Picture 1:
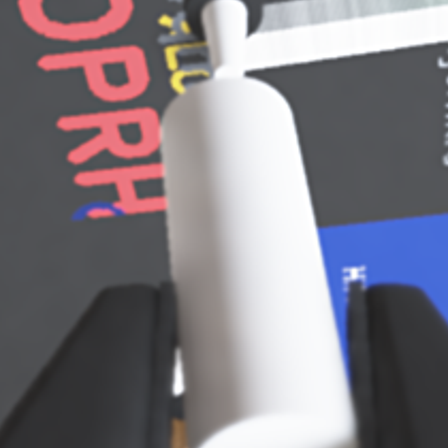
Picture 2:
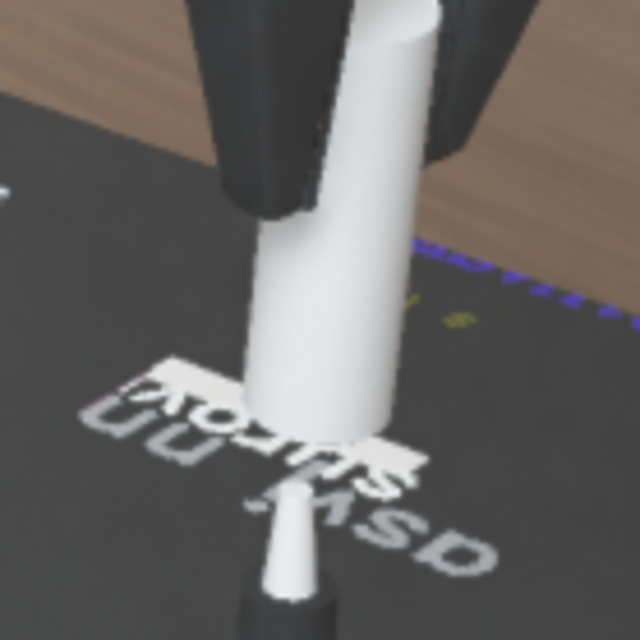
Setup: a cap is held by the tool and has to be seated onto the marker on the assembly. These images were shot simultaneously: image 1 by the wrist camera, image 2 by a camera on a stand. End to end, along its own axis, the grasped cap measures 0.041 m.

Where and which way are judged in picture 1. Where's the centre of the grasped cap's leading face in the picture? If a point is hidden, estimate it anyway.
(226, 127)

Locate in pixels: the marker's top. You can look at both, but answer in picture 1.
(228, 76)

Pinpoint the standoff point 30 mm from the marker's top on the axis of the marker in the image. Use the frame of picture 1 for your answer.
(246, 301)

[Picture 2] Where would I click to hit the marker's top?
(295, 489)

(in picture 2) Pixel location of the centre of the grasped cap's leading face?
(316, 405)

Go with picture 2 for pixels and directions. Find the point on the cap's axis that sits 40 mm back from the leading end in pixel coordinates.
(360, 13)

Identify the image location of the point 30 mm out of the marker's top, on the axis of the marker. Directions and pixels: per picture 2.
(315, 191)

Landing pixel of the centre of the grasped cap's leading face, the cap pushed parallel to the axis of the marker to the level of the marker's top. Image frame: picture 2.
(310, 491)

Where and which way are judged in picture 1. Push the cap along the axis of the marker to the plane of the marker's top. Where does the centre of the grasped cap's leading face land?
(221, 68)

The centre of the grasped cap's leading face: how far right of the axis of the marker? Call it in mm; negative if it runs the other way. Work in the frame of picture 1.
-0.7

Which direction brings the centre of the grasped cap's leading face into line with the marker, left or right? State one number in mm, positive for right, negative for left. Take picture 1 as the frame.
0.7

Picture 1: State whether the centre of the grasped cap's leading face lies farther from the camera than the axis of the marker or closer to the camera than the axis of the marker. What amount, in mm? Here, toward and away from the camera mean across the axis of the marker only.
Closer, 1.2 mm

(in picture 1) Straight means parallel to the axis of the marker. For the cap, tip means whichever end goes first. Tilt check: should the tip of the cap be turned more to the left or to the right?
right

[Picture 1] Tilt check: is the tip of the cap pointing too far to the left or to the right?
left

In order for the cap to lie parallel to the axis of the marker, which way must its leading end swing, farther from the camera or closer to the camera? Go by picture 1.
Closer
